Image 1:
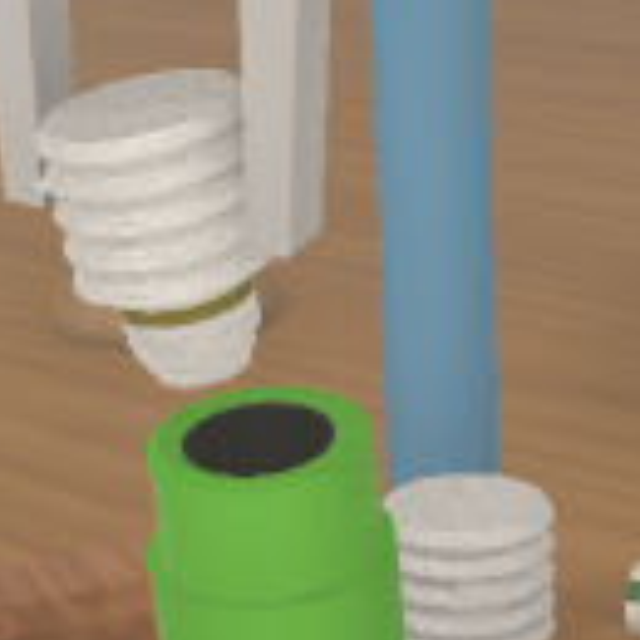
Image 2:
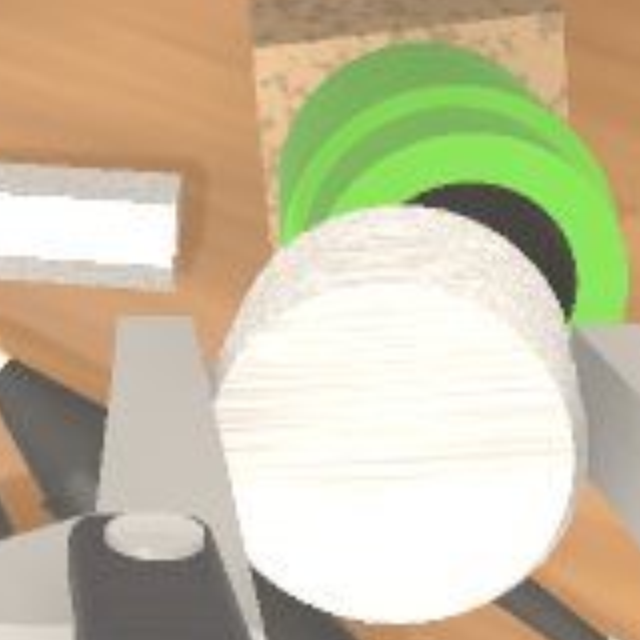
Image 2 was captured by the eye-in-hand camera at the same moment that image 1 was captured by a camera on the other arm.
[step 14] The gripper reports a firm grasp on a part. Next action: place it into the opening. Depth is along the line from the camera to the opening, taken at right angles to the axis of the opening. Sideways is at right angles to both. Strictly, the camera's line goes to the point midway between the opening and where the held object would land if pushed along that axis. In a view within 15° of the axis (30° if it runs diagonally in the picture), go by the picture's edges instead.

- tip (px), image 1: [203, 367]
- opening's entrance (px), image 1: [258, 438]
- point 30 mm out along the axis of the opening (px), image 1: [230, 216]
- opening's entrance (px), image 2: [465, 289]
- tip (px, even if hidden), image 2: [404, 321]
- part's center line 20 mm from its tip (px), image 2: [394, 393]
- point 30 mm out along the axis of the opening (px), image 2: [512, 392]
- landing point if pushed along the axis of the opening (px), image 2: [395, 293]
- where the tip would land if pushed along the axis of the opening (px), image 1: [213, 434]
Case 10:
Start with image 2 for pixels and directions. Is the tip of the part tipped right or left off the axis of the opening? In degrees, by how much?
6° right
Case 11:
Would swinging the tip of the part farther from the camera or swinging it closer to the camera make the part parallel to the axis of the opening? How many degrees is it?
3° closer
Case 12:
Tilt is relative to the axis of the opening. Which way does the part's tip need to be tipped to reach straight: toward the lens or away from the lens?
Toward the lens, by 3°.
